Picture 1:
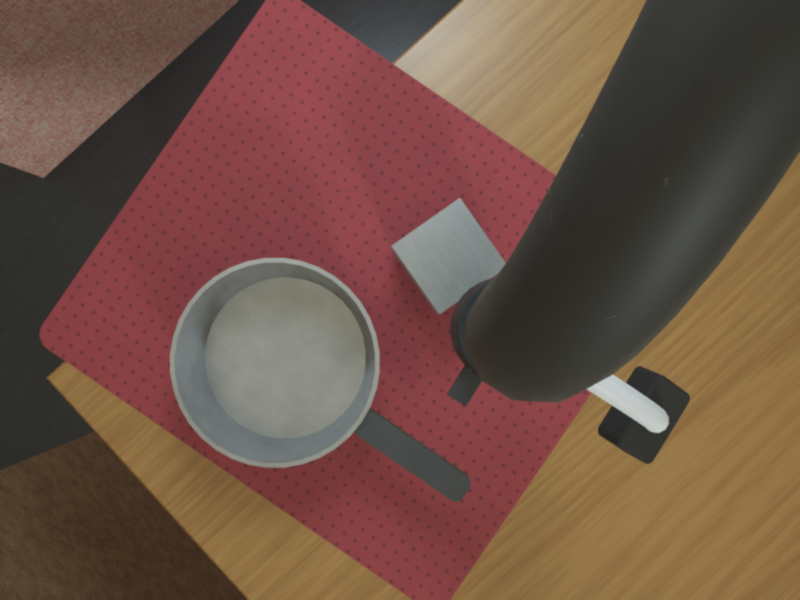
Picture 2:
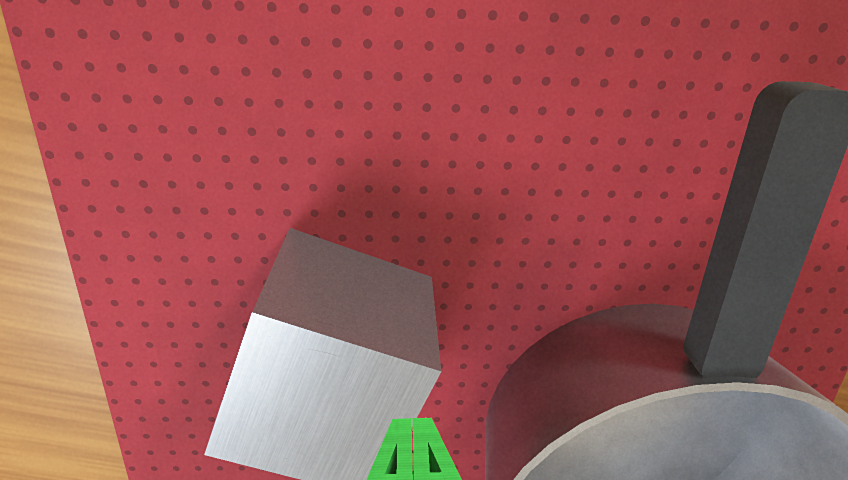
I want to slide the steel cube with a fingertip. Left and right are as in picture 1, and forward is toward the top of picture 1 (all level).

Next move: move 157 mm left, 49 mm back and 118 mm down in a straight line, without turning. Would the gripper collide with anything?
Yes.
